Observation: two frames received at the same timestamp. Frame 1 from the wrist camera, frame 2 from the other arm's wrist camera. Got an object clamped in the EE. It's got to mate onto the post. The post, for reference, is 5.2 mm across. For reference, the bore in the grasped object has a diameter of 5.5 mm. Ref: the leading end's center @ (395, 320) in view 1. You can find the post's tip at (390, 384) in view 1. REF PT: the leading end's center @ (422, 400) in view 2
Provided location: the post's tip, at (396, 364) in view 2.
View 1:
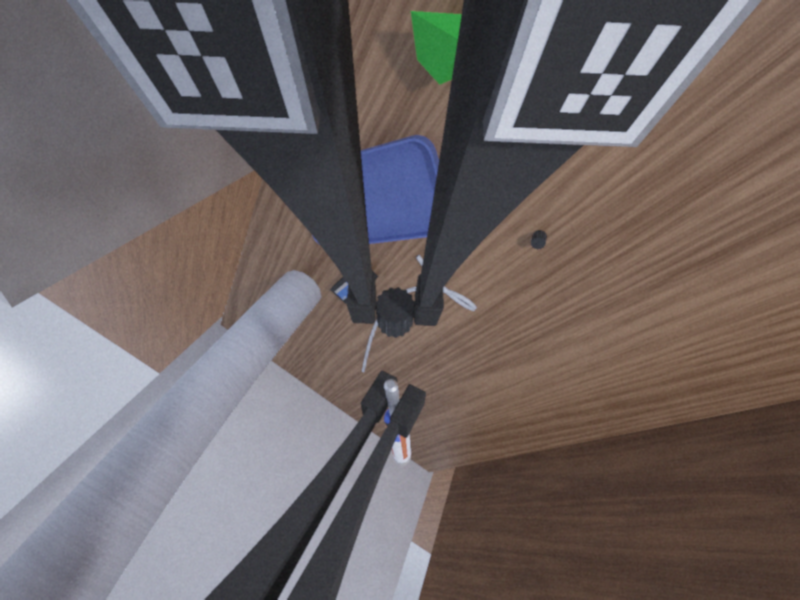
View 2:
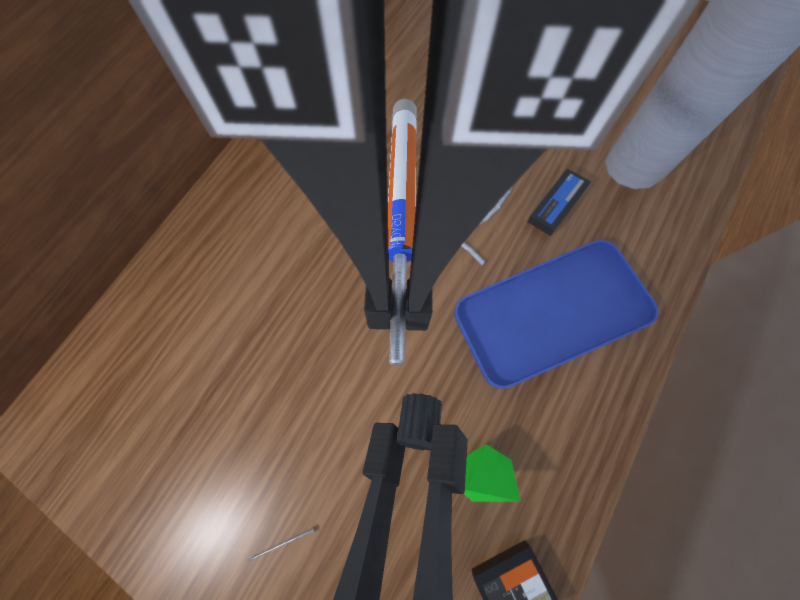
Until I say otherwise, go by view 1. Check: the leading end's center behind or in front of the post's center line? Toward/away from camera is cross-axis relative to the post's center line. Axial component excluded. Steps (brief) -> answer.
View 1: leading end at (395, 320), post at (390, 384)
View 2: leading end at (422, 400), post at (396, 364)
Let g be the gap along the axis, d the offset away from view 1's camera, and s the offset to the right in view 1
s ≈ 4.7 mm
In view 1 it looks 25.0 mm out along the axis: 0.36 g + 0.93 d - 0.04 s = 25.0
In view 2 it looks 13.3 mm out along the axis: 0.95 g + 0.26 d + 0.18 s = 13.3
Solving: g = 6.4 mm, d = 24.6 mm
=> Behind
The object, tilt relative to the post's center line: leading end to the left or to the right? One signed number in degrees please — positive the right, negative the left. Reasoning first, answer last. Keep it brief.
Leading end at (395, 320)
10 mm back along its center line: (395, 311)
If it were straight, that would be at (393, 307)
The difference has a component of 0.9 px to the right
At about 2.56 px/mm, that's 0.9 / 2.56 = 0.4 mm
Its back end leans asin(0.4 / 10) = 2° that way, so its leading end points to the left
=> -2
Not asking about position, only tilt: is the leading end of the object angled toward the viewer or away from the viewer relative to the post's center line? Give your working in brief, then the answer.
If it were straight, the object would be seen about 32° from end-on
It's seen about 22° from end-on
Its back end leans 32 - 22 = 10° toward the viewer, so its leading end points away from the viewer
=> Away
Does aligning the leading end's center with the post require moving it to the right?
No
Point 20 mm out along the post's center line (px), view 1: (387, 362)
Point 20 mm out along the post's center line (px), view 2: (394, 428)
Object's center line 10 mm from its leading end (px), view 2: (419, 427)
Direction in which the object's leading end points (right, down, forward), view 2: [0.15, -0.80, 0.58]
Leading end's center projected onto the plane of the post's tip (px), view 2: (422, 384)
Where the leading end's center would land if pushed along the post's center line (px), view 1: (395, 328)
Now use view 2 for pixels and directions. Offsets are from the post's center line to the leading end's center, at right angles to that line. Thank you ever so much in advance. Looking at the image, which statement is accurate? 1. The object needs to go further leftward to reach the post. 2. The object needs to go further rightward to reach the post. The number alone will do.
1
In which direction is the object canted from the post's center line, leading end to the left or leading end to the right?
Right
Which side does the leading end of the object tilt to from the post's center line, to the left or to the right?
Right
